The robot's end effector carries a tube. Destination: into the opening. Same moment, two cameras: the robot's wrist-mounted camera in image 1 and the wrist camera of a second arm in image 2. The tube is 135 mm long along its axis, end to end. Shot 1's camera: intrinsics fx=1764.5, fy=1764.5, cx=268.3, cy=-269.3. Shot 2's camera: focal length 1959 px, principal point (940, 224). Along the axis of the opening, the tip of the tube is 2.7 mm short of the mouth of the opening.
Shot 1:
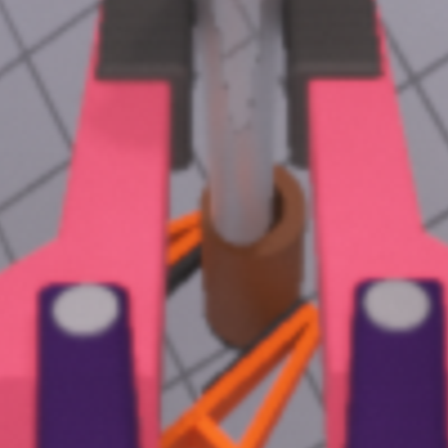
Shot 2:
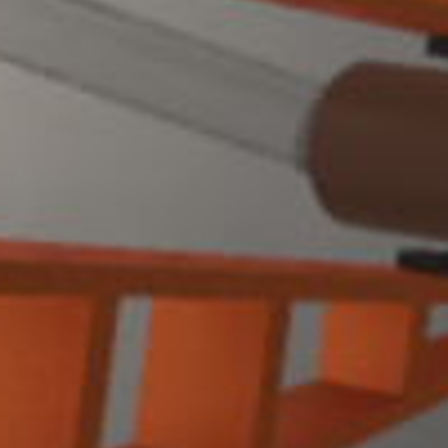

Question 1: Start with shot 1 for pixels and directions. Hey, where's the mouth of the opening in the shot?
(252, 206)

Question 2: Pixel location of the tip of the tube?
(241, 214)

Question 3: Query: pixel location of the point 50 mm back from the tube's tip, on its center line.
(240, 125)

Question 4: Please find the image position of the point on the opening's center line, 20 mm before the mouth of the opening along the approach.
(252, 137)

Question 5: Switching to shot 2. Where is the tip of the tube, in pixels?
(321, 130)

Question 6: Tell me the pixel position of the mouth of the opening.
(364, 144)

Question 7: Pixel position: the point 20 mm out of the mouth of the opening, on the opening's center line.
(202, 121)

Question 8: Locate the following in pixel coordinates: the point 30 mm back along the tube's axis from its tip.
(53, 32)

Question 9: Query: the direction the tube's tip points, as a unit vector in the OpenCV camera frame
[0.93, 0.33, -0.19]

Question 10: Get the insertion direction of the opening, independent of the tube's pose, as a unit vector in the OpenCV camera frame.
[0.92, 0.13, -0.38]

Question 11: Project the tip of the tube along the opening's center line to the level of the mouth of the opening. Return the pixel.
(344, 134)

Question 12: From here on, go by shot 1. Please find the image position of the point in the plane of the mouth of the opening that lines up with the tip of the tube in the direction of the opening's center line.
(241, 223)

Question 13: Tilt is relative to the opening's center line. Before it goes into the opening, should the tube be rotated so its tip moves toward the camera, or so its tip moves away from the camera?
It should be rotated so its tip moves toward the camera.

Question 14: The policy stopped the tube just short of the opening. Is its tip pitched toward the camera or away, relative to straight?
Its tip is pitched away from the camera.

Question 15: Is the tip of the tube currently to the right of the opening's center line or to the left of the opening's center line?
Left
